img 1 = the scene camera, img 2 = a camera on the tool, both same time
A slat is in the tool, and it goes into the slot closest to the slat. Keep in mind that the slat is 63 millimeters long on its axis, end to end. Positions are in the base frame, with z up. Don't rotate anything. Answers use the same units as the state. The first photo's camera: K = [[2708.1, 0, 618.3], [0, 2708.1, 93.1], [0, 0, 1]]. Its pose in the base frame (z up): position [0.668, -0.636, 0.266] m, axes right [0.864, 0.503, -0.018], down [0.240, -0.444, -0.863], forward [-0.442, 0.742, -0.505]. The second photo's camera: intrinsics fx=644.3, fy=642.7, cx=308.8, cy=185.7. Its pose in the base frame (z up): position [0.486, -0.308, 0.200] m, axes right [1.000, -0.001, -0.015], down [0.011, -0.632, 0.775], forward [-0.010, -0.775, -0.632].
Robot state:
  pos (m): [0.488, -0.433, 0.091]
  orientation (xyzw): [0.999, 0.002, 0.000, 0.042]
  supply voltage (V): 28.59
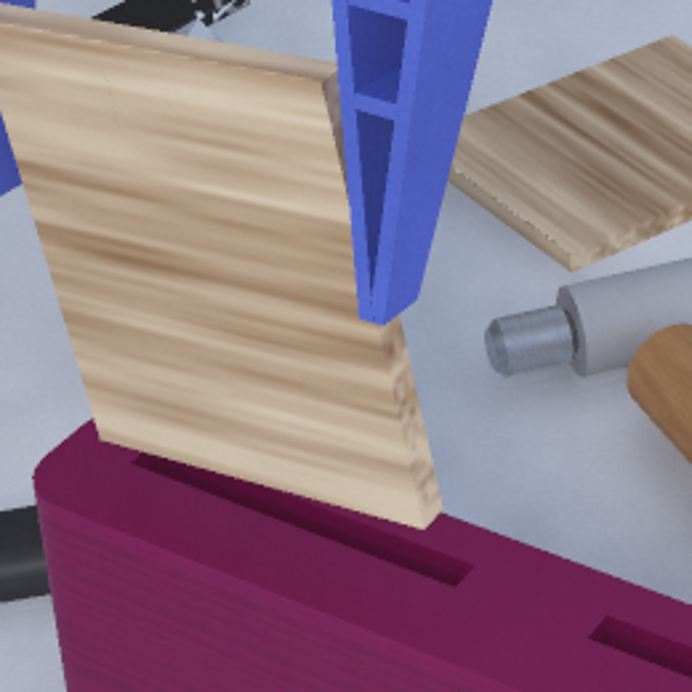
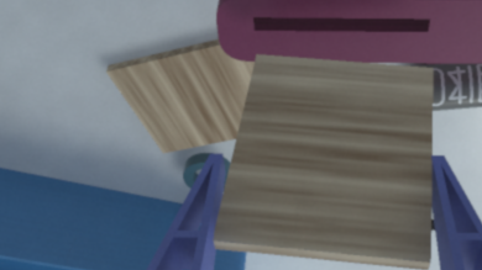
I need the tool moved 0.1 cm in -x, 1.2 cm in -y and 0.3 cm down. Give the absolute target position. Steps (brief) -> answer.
Now at [0.488, -0.433, 0.091]
Move by [-0.001, -0.012, -0.003]
x: 0.488 - 0.001 = 0.487
y: -0.433 - 0.012 = -0.445
z: 0.091 - 0.003 = 0.088
=> [0.487, -0.445, 0.088]
